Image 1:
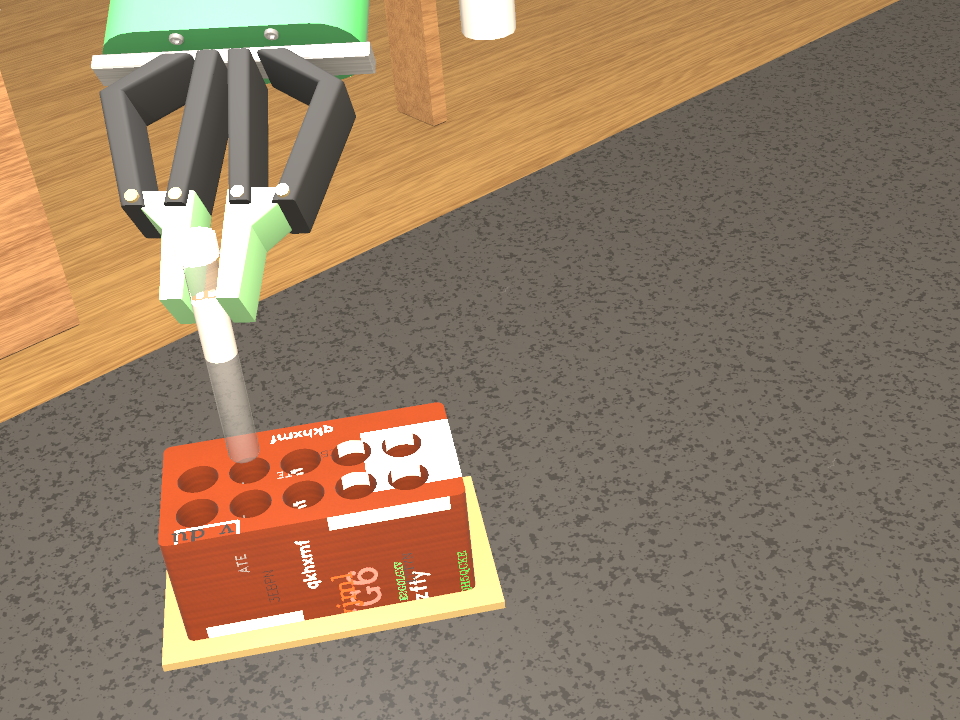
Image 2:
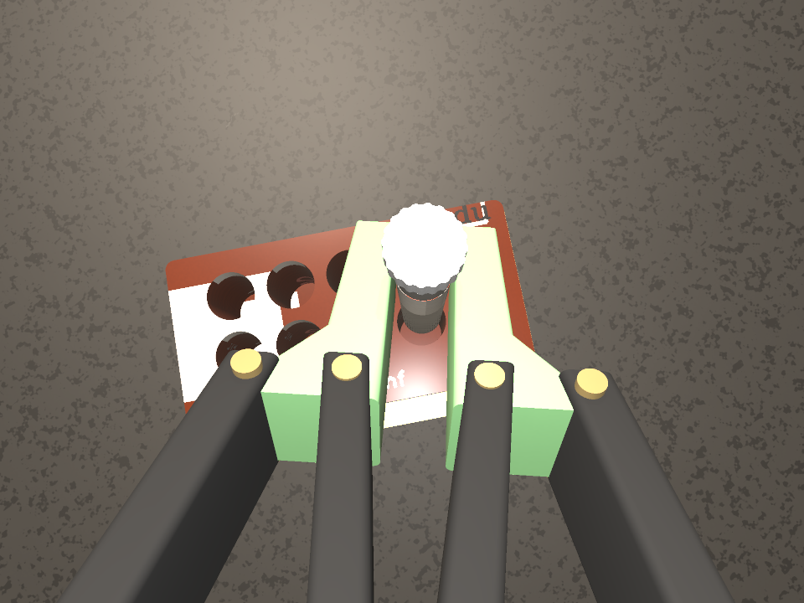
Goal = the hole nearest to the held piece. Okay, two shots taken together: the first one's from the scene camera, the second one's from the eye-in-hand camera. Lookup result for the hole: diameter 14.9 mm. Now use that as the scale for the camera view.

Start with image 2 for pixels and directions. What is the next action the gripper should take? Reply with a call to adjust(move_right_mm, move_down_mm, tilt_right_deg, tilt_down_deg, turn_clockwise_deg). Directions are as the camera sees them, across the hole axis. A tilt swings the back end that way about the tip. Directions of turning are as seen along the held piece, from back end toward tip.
adjust(0.0, 0.8, 0, 0, 0)
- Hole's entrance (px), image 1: (249, 470)
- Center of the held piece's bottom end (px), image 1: (244, 454)
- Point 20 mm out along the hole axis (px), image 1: (239, 427)
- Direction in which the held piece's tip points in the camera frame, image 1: [0.07, 0.82, 0.57]
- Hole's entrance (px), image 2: (421, 321)
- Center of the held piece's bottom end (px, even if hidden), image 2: (421, 315)
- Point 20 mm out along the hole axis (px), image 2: (422, 312)
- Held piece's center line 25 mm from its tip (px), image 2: (422, 302)
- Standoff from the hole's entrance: 8.2 mm
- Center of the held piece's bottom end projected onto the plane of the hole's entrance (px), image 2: (421, 318)
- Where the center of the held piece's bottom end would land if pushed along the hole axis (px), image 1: (249, 471)
